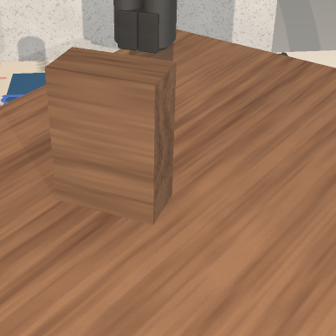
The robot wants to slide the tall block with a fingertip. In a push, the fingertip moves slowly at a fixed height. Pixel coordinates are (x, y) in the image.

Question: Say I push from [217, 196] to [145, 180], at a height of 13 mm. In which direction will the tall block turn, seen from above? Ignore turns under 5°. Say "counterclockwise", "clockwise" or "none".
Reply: none
